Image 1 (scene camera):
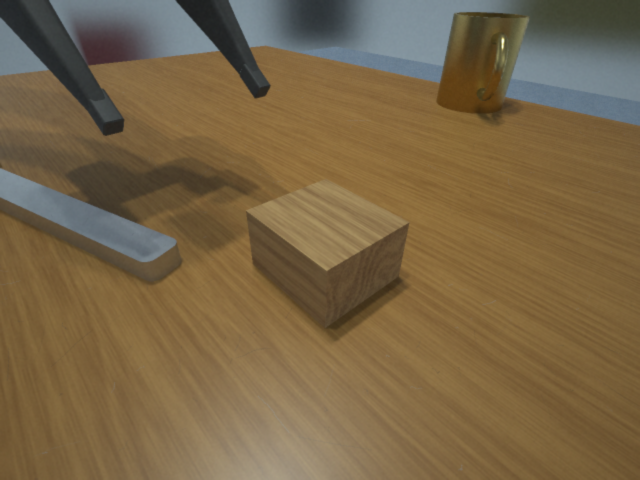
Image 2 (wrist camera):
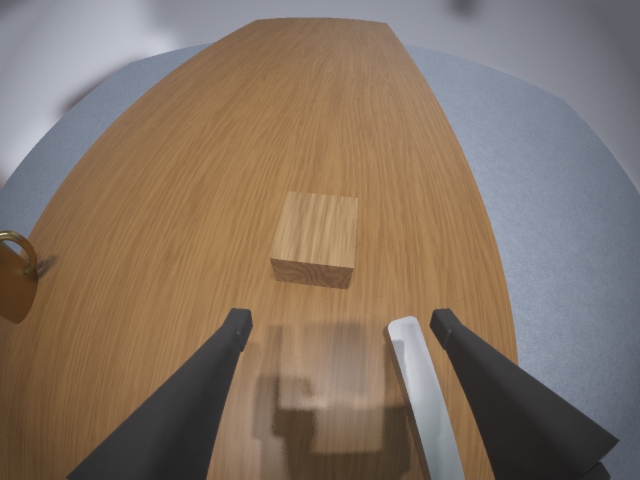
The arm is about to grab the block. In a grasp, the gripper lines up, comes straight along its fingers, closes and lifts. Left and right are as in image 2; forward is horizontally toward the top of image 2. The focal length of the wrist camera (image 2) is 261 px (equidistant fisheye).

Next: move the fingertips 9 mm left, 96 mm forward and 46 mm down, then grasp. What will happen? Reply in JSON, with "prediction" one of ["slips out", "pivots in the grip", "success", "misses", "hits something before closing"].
{"prediction": "success"}

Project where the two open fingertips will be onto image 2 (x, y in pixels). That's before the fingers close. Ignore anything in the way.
(270, 207) and (368, 209)
